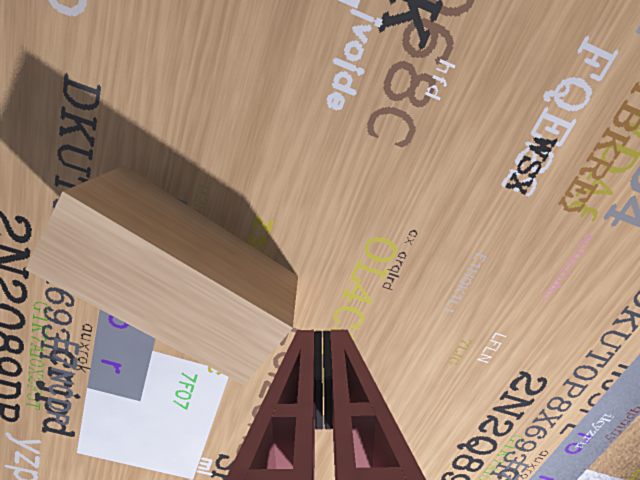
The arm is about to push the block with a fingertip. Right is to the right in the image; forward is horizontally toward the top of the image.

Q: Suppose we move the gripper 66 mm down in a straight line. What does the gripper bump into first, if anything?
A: Nothing
